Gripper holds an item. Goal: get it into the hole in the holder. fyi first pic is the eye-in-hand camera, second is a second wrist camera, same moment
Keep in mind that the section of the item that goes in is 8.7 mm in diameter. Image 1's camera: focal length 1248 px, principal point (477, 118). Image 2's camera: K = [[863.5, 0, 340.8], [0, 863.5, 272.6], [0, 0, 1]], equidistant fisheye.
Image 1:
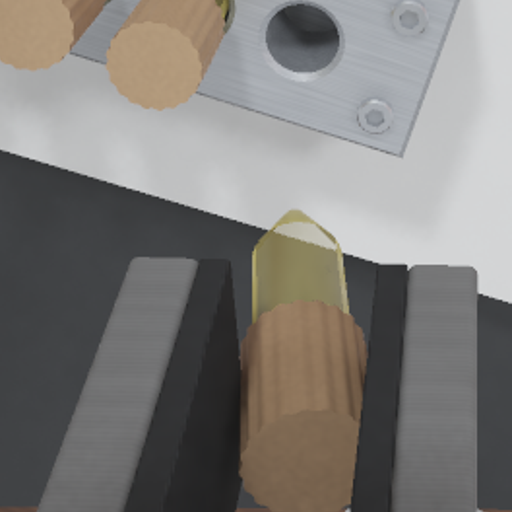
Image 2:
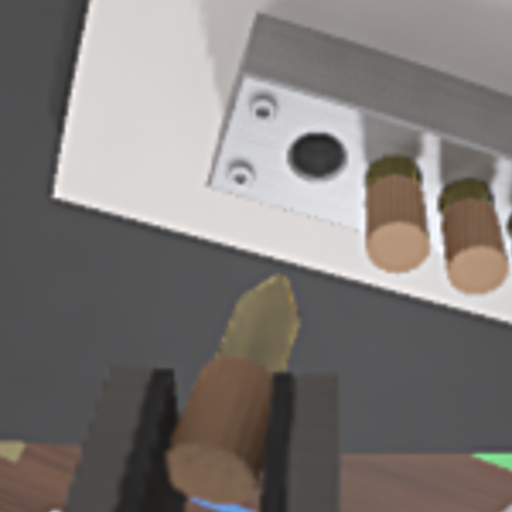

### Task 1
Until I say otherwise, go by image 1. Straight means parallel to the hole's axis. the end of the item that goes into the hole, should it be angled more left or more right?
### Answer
right

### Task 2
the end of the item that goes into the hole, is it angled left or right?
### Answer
left

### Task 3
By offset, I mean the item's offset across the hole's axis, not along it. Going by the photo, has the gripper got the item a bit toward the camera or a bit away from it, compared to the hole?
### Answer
A bit away from the camera, 2.5 mm.
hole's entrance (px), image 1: (301, 41)
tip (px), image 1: (294, 218)
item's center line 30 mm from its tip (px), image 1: (307, 411)
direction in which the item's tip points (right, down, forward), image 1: [-0.16, -0.46, 0.88]
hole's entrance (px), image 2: (317, 157)
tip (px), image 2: (280, 280)
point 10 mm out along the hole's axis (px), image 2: (315, 188)
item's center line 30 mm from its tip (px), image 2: (223, 435)
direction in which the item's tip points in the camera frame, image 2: [0.17, -0.59, 0.79]
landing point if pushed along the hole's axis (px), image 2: (294, 138)
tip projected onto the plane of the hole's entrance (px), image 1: (334, 70)
